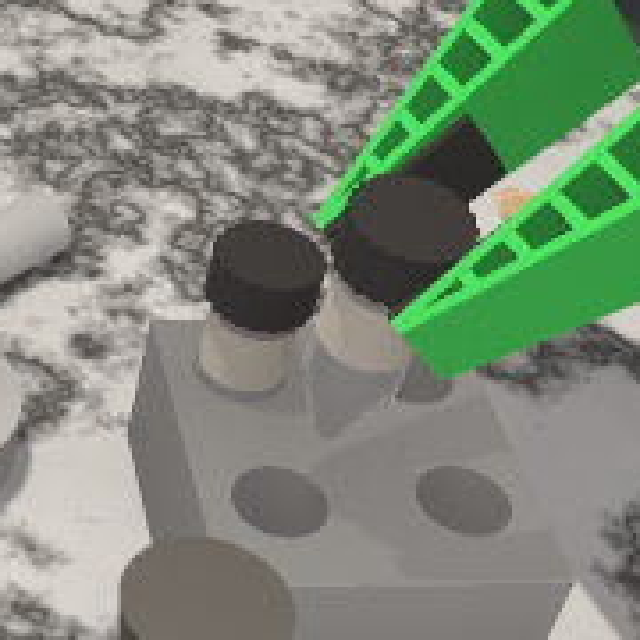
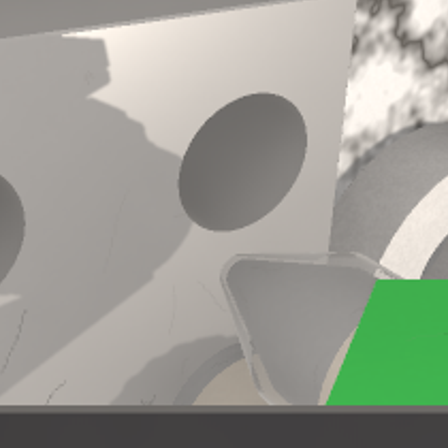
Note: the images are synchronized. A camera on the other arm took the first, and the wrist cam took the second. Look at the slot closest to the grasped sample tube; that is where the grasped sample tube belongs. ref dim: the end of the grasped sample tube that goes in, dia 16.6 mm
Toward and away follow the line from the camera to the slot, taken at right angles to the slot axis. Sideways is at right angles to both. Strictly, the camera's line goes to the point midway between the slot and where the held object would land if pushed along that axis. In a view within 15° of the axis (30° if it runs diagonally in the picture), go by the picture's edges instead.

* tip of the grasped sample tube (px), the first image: (325,434)
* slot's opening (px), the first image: (280,501)
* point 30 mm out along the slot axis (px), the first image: (319,374)
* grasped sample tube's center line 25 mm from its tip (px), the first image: (365,334)
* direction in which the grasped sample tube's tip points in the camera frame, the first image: [-0.13, 0.66, 0.74]
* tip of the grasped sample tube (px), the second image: (236,271)
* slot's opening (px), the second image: (246,163)
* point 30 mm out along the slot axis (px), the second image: (420,286)
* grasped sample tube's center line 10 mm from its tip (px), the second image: (292,310)
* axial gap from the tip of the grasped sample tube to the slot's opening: 10.2 mm
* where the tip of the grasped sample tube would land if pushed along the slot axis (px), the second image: (185,229)
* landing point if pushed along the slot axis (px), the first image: (312,475)
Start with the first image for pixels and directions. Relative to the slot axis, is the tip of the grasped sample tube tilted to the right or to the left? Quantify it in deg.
3° left
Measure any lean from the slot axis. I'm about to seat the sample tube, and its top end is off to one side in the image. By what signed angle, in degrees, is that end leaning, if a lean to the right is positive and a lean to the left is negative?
3°
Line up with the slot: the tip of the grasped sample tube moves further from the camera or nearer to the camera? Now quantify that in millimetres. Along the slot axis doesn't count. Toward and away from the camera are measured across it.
9.2 mm nearer
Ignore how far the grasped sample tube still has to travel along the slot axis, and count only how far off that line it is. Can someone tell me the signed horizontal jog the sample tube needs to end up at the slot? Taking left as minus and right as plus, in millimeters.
-4.0 mm
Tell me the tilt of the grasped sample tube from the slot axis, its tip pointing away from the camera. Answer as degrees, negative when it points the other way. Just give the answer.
5
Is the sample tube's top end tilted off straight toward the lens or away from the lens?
Toward the lens, 5 degrees.
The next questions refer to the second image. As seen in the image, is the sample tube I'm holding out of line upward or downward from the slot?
downward
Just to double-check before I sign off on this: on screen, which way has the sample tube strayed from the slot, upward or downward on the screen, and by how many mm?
Downward, 10.0 mm
